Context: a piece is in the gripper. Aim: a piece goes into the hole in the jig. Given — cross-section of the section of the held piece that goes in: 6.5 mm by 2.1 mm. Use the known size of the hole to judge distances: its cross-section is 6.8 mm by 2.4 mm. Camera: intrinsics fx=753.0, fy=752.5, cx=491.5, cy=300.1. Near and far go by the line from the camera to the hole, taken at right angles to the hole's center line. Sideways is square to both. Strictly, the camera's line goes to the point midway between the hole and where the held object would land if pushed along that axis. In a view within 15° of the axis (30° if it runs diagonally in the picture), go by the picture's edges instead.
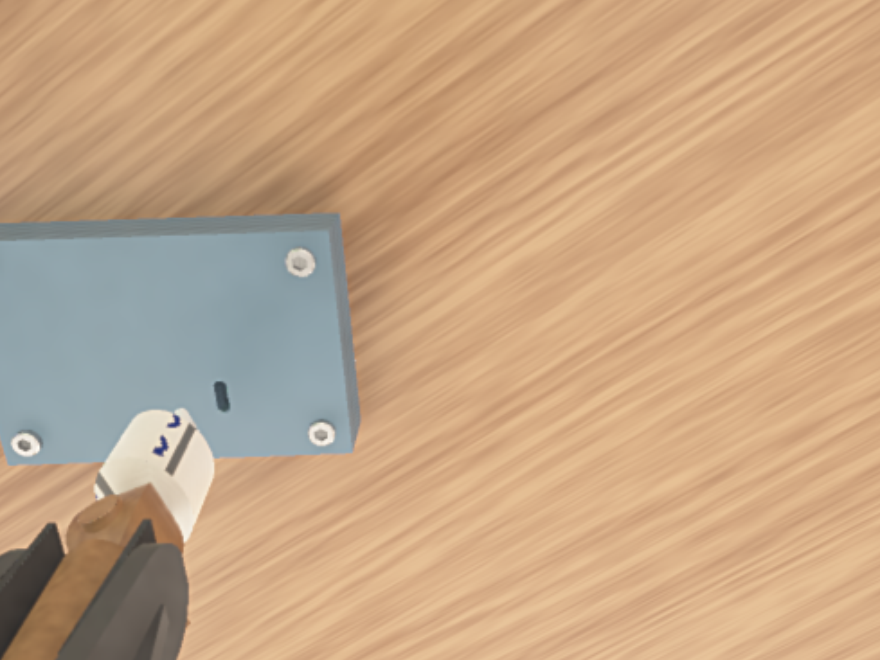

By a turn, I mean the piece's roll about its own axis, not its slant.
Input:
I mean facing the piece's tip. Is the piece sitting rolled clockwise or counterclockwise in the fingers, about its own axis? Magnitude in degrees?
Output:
Clockwise, 18°
